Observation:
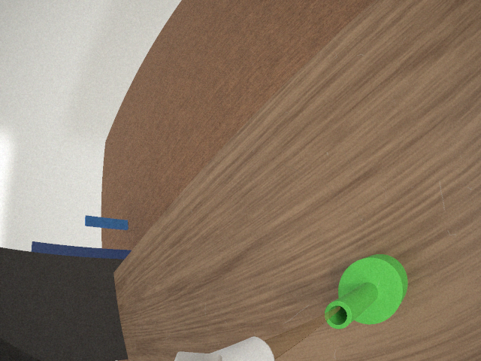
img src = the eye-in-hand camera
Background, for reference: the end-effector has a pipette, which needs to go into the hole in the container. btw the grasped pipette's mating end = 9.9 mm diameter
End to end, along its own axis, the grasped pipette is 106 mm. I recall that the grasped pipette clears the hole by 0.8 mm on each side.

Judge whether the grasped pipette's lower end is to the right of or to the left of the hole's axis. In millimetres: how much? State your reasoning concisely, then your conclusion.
Leading end at (339, 307), hole at (337, 315)
Gap along the axis ≈ 1.5 mm
Pushed straight in, it lands at (340, 307)
Its miss has a component of 2.2 px to the right
Scale that way ≈ 1.66 px/mm
Offset = 2.2 / 1.66 = 1.3 mm
Answer: 1.3 mm right
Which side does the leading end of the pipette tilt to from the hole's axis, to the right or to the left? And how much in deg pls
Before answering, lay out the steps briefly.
Leading end at (339, 307)
50 mm back along its center line: (269, 349)
If it were straight, that would be at (282, 340)
The difference has a component of 14.4 px to the left
At about 2.12 px/mm, that's 14.4 / 2.12 = 6.8 mm
Its rear end leans asin(6.8 / 50) = 8° that way, so its leading end points to the right
Answer: 8 deg right
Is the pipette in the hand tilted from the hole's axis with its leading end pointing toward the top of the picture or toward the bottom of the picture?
Up
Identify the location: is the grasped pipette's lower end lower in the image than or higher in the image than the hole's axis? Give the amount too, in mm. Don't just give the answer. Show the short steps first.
Leading end at (339, 307), hole at (337, 315)
Gap along the axis ≈ 1.5 mm
Pushed straight in, it lands at (340, 307)
Its miss has a component of 8.5 px toward the top of the picture
Scale that way ≈ 1.7 px/mm
Offset = 8.5 / 1.7 = 5.0 mm
Answer: 5.0 mm higher
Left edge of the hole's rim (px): (328, 314)
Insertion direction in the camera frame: [0.73, 0.16, 0.67]
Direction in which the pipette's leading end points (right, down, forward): [0.81, 0.00, 0.59]
